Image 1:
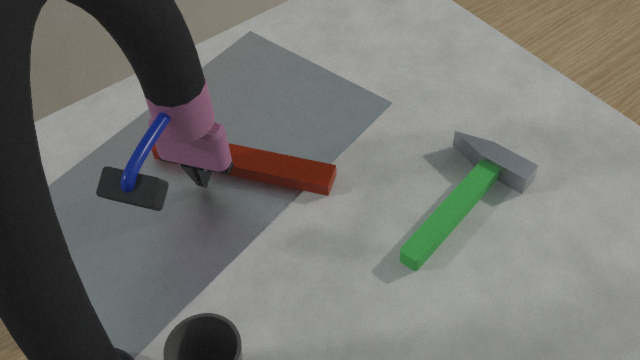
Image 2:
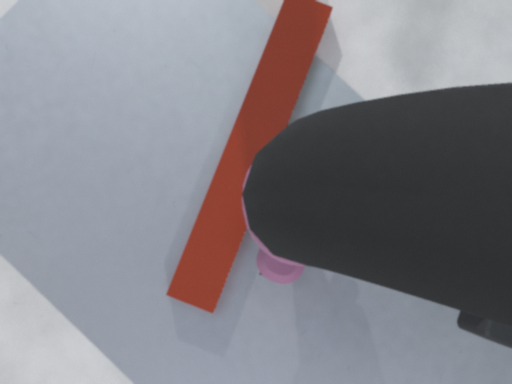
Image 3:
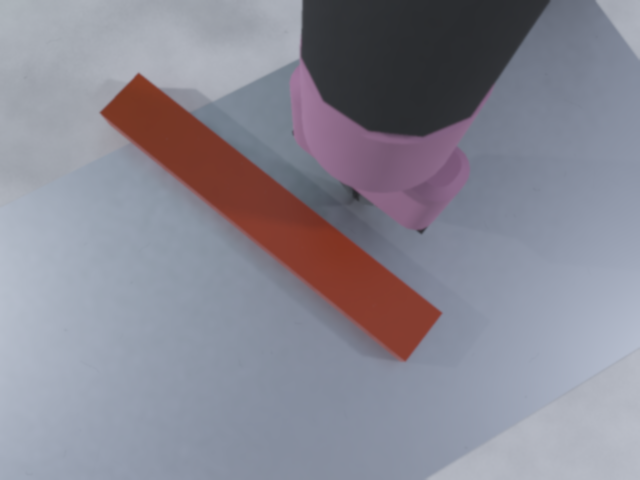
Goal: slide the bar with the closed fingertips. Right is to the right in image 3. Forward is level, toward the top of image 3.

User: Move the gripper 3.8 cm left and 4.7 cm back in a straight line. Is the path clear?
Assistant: No
